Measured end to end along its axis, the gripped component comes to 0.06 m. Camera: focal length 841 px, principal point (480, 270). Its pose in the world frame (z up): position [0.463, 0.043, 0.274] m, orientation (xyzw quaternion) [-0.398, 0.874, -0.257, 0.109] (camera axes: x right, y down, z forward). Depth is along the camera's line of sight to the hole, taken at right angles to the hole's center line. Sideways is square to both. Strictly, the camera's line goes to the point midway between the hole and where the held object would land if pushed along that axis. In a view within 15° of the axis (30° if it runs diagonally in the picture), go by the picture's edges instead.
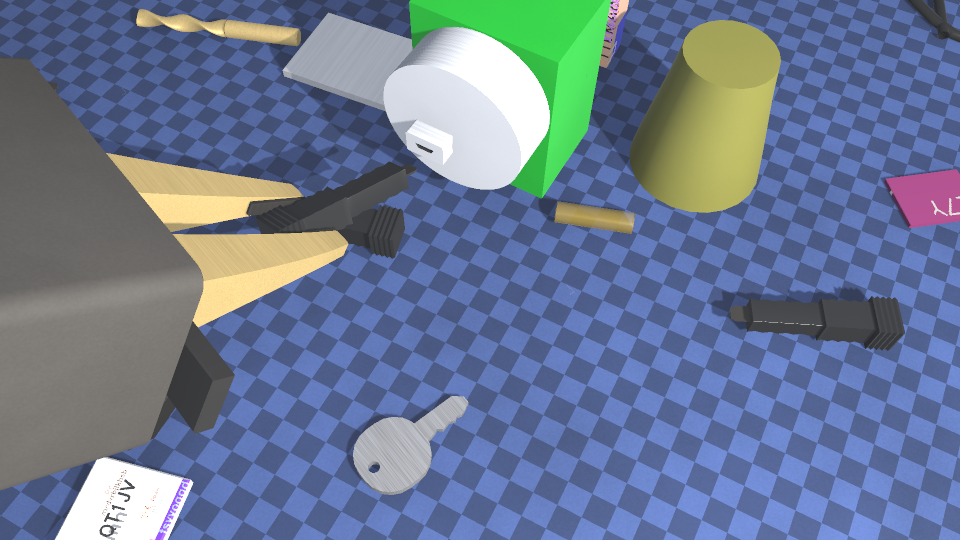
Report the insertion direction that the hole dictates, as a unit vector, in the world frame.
[0.32, -0.95, 0.00]
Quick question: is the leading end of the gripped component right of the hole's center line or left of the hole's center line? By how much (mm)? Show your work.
Tip at (414, 167), hole at (424, 148)
Gap along the axis ≈ 9.4 mm
Pushed straight in, it lands at (427, 150)
Its miss has a component of 3.3 px right
Scale that way ≈ 2.76 px/mm
Offset = 3.3 / 2.76 = 1.2 mm
Answer: 1.2 mm right
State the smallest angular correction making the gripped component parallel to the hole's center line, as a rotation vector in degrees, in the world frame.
[-9, -3, 19]
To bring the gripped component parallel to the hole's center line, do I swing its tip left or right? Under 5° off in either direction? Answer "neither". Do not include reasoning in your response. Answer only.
Left
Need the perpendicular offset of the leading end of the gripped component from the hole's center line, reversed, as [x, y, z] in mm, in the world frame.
[1.3, 0.4, 0.0]
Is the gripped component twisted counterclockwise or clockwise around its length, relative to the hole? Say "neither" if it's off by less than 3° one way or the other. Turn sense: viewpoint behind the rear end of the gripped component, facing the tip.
Counterclockwise
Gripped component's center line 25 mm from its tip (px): (357, 196)
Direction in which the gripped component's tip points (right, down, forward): [0.74, -0.46, 0.49]
